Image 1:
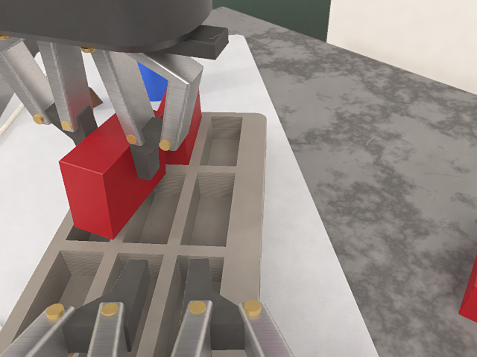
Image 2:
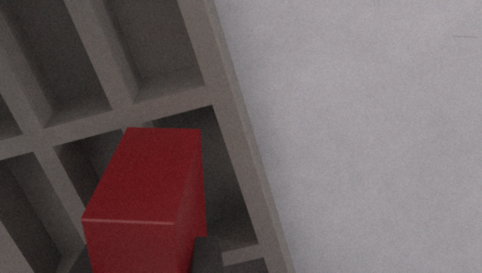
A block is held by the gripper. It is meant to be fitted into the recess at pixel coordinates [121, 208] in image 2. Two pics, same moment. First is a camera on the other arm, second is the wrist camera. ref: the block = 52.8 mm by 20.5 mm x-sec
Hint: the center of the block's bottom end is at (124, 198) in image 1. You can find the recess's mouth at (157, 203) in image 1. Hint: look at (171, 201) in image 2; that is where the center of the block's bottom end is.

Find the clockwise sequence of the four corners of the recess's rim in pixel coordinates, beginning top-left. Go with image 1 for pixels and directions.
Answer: (149, 170), (186, 171), (166, 244), (121, 242)
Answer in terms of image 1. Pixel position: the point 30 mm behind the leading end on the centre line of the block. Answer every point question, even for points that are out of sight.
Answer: (118, 151)
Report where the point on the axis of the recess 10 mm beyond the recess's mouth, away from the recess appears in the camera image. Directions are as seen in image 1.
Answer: (154, 189)
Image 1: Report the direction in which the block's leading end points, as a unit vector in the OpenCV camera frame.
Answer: [-0.08, 0.76, 0.64]
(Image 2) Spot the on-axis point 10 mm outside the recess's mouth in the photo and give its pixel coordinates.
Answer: (115, 229)
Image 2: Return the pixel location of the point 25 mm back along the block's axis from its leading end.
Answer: (154, 261)
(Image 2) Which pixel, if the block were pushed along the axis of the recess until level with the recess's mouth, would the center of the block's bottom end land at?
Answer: (172, 196)
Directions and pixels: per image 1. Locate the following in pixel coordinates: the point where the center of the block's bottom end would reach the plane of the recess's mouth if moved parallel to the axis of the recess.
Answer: (125, 202)
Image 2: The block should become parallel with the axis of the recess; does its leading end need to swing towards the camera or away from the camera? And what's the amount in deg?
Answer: away, 3°
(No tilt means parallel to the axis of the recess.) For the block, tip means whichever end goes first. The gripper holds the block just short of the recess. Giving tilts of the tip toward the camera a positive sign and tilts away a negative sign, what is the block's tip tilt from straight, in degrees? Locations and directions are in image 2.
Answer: +3°
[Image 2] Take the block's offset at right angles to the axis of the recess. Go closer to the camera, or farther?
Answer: Farther.
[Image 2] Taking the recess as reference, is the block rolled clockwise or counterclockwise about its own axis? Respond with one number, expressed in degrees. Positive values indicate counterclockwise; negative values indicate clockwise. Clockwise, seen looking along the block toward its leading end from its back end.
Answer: -15
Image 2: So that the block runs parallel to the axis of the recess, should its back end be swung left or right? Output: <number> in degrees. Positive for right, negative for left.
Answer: 5
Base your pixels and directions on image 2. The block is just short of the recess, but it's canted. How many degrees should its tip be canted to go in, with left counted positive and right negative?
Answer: +5°
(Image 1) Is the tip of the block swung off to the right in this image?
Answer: No.
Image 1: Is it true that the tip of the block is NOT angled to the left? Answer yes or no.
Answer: no
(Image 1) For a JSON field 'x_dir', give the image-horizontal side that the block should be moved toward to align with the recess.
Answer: right
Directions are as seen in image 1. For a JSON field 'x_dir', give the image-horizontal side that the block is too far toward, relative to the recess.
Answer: left
